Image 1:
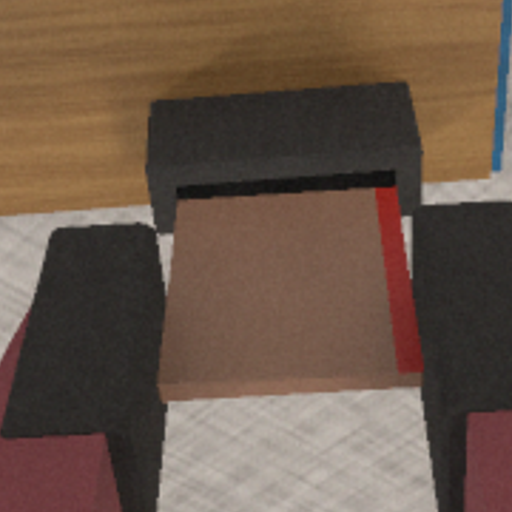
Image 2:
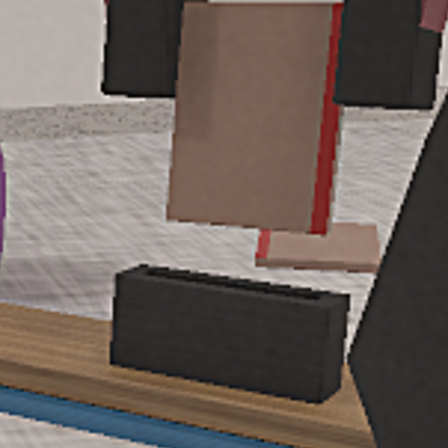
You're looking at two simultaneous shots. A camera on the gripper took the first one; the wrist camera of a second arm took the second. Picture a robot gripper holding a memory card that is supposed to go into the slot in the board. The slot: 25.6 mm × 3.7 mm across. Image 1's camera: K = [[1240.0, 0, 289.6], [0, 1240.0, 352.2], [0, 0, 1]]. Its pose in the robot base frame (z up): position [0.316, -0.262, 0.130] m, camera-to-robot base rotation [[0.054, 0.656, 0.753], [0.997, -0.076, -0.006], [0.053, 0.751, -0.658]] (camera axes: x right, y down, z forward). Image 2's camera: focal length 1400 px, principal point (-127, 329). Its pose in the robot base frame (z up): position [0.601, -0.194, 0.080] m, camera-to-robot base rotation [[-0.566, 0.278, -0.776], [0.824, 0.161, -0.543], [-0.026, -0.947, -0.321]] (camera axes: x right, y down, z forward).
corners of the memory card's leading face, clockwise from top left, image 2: (165, 220), (170, 220), (331, 235), (326, 235)
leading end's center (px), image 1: (287, 200)
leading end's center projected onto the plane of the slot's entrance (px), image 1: (284, 160)

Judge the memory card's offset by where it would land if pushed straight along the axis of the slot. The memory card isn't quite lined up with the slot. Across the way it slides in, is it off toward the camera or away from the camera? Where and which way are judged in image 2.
away

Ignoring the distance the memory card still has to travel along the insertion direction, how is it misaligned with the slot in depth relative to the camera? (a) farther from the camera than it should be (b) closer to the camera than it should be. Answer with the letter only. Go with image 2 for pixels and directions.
a
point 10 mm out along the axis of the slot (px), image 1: (290, 245)

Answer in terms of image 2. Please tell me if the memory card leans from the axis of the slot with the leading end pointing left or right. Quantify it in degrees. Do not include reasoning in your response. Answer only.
0°

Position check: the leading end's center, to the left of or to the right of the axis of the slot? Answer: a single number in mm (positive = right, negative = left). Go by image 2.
1
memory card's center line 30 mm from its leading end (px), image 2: (265, 16)
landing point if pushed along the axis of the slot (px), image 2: (241, 279)
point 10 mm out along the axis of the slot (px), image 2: (236, 215)
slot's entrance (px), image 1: (286, 191)
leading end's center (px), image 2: (245, 227)

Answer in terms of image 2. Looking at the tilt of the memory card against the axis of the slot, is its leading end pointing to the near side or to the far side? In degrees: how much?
near side, 6°

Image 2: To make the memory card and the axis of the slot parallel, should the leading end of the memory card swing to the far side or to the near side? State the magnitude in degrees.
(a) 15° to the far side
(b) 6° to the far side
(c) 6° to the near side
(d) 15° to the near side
b
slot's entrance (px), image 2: (230, 284)

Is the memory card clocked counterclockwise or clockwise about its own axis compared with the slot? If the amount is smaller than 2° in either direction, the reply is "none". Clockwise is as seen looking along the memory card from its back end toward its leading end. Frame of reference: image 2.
none
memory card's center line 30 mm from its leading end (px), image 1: (290, 373)
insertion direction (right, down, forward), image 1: [-0.05, -0.69, 0.72]
